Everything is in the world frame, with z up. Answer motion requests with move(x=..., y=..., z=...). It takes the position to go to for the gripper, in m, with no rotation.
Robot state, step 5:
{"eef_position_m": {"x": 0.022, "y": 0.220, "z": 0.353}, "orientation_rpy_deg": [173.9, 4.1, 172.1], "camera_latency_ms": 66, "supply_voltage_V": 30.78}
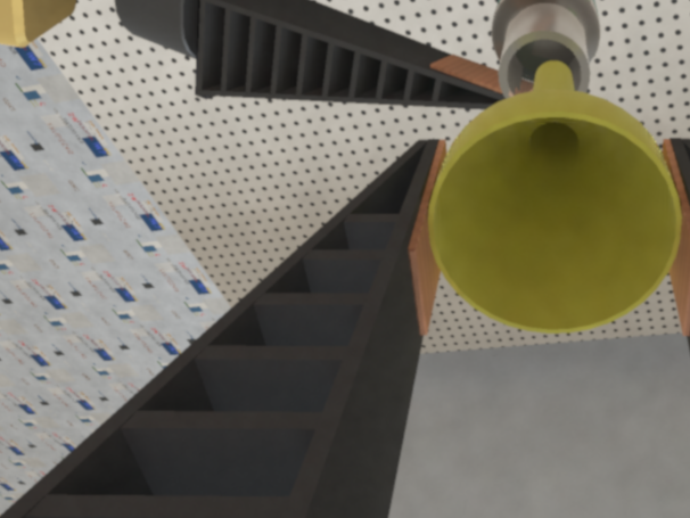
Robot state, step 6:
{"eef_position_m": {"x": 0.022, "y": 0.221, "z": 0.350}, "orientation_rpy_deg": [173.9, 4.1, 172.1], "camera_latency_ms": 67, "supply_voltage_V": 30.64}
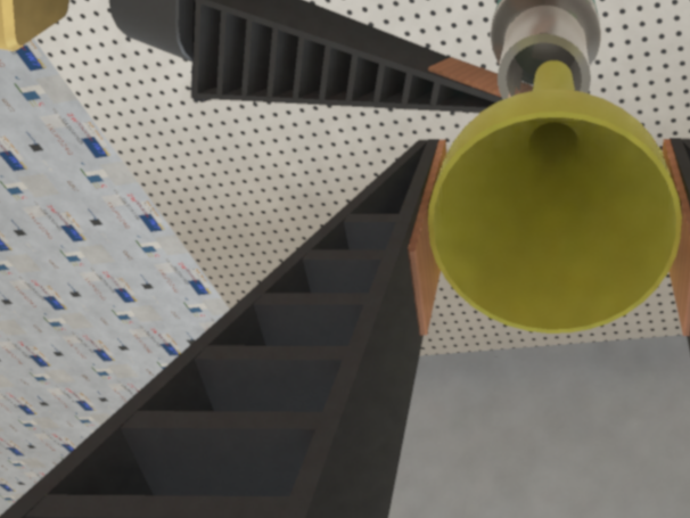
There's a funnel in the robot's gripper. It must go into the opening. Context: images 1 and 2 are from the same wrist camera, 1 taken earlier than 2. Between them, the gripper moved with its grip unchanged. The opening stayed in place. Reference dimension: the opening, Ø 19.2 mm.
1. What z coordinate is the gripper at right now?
0.350
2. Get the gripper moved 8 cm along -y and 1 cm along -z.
move(x=0.022, y=0.141, z=0.340)
